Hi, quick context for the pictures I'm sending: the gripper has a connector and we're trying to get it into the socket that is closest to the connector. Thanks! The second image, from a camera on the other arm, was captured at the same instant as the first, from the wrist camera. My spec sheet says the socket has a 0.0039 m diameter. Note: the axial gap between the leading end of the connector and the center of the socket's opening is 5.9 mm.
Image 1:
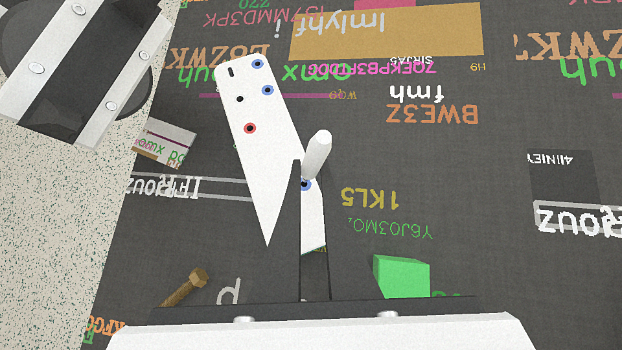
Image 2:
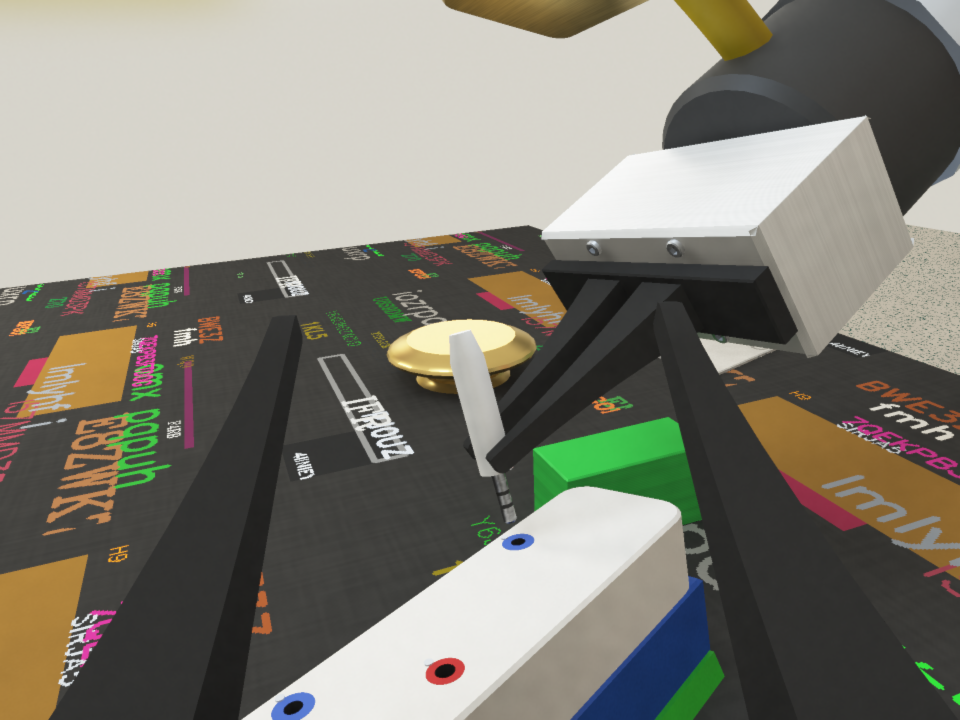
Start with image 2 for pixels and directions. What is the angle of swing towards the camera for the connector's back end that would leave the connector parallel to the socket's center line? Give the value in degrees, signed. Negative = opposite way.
8
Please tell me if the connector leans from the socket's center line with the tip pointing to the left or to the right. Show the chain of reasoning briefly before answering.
Tip at (510,521)
50 mm back along its center line: (460,335)
If it were straight, that would be at (477,335)
The difference has a component of 17.4 px to the left
At about 4.04 px/mm, that's 17.4 / 4.04 = 4.3 mm
Its back end leans asin(4.3 / 50) = 5° that way, so its tip points to the right
=> Right
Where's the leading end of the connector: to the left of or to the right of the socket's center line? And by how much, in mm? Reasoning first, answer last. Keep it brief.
Tip at (510,521), socket at (518,542)
Gap along the axis ≈ 5.9 mm
Pushed straight in, it lands at (514,542)
Its miss has a component of 3.8 px to the left
Scale that way ≈ 3.83 px/mm
Offset = 3.8 / 3.83 = 1.0 mm
=> Left, 1.0 mm
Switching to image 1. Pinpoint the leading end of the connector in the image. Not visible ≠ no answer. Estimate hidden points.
(305,179)
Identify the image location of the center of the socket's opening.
(304,183)
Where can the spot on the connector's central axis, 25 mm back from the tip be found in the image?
(312,163)
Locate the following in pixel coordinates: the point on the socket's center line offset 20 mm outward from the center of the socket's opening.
(302,173)
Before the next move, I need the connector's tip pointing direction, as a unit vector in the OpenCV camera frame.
[-0.16, 0.32, 0.94]
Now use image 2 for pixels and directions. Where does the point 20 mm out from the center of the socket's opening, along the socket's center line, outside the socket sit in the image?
(505,471)
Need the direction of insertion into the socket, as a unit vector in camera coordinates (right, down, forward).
[0.17, 0.96, 0.24]
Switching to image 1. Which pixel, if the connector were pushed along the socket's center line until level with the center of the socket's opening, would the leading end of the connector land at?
(305,182)
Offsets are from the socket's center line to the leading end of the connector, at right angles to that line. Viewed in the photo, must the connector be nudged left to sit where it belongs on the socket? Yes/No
Yes
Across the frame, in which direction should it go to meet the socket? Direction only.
left
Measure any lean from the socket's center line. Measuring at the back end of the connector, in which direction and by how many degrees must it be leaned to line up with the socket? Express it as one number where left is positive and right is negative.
+10°
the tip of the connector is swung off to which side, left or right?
left
